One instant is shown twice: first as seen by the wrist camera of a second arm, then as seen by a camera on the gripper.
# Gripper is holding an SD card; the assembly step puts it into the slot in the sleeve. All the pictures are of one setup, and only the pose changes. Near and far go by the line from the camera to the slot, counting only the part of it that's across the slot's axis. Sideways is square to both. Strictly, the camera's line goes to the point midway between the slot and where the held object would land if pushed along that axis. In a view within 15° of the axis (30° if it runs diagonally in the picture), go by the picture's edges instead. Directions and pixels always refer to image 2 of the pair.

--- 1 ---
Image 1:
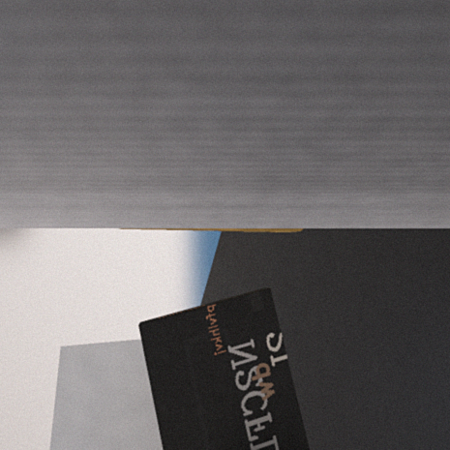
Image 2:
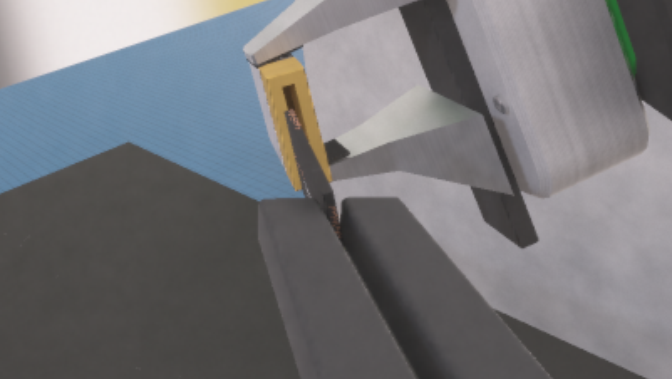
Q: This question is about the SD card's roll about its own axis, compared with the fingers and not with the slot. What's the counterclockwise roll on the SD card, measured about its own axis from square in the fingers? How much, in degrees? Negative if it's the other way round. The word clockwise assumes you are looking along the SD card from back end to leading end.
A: 15
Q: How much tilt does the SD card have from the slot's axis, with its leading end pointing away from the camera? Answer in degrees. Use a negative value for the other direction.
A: -14
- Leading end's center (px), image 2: (297, 151)
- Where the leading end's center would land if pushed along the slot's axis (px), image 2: (288, 134)

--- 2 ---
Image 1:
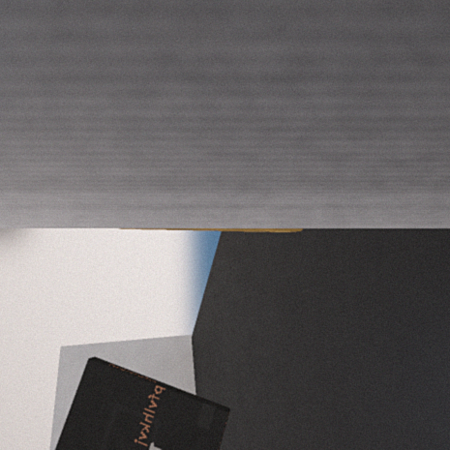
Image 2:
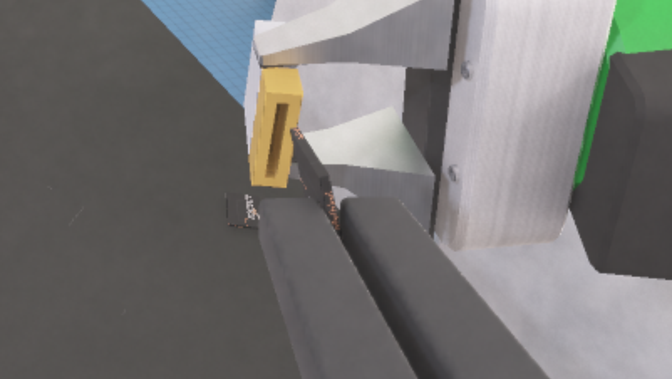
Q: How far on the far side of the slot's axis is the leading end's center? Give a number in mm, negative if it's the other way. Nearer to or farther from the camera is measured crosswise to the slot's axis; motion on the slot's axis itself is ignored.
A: -6.2
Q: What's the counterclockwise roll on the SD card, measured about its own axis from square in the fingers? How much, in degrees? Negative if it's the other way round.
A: 13
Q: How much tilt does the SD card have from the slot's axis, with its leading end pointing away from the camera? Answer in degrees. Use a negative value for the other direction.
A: 15
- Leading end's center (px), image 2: (303, 173)
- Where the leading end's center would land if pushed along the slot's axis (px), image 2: (293, 120)
